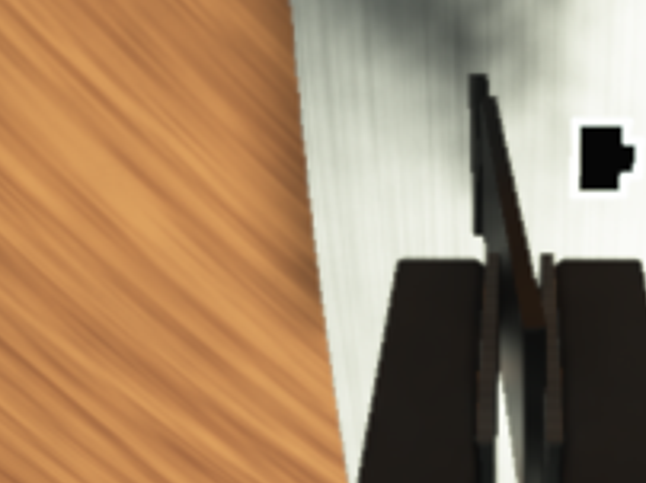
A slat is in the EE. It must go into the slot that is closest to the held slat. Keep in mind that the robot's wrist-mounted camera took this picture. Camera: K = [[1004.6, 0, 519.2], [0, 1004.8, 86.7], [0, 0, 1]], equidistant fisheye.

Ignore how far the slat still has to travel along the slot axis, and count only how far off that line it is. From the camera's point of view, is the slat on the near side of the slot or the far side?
The near side.

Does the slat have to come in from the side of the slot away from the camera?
No

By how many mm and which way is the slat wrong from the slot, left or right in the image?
1.8 mm right

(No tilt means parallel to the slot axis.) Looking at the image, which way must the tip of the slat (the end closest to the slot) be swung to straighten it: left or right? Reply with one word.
right

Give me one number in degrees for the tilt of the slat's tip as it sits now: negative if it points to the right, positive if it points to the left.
+6°
